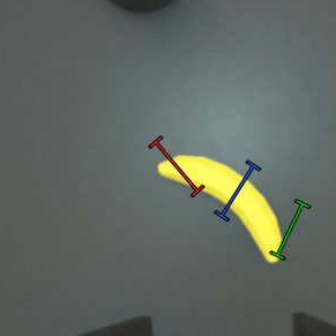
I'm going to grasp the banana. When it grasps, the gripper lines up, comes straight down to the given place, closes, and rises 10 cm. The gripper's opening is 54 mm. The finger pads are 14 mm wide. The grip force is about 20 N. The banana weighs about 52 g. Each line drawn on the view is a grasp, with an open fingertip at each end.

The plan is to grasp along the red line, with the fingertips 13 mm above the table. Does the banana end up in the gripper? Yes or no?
No
